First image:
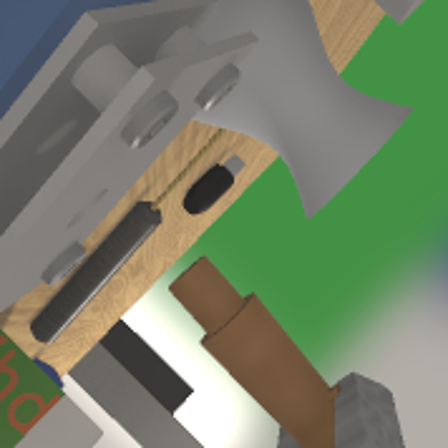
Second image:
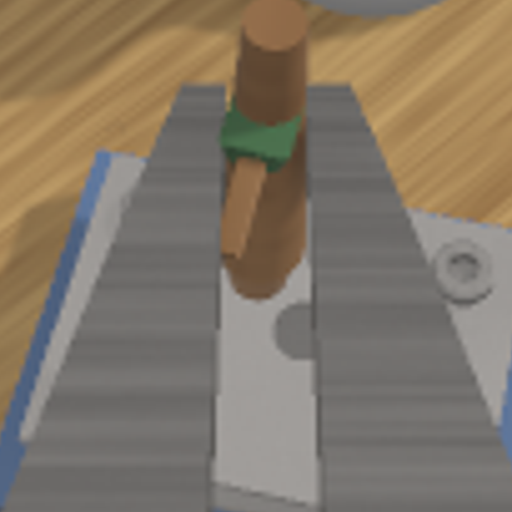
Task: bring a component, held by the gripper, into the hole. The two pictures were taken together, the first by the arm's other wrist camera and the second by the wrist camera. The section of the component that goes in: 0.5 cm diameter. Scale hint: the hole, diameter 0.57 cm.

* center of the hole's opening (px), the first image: (87, 207)
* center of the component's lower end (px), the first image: (185, 271)
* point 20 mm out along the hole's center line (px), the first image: (224, 341)
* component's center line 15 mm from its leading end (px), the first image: (283, 381)
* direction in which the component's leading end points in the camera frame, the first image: [-0.66, -0.75, -0.01]
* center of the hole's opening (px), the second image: (303, 331)
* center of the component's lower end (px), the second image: (257, 274)
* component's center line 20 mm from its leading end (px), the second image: (265, 157)
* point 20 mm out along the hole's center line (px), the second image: (292, 230)
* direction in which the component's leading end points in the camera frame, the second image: [-0.03, 0.54, 0.84]
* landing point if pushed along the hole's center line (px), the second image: (266, 332)
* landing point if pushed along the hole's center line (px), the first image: (101, 189)
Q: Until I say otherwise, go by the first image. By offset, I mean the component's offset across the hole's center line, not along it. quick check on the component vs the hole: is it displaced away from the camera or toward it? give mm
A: toward the camera, 2.4 mm
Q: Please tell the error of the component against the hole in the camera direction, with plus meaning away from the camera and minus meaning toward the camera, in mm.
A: -2.4 mm
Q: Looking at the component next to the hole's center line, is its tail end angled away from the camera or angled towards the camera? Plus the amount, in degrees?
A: 4° away
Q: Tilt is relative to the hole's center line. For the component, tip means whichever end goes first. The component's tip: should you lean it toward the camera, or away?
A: away
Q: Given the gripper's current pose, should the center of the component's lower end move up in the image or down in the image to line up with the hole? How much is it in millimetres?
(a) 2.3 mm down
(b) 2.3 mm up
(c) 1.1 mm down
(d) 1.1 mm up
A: a
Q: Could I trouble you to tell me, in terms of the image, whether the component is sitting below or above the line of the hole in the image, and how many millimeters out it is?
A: Above, 2.3 mm
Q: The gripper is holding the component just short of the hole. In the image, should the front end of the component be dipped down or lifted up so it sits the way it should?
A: down
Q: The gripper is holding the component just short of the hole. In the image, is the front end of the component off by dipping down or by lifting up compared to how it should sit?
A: up
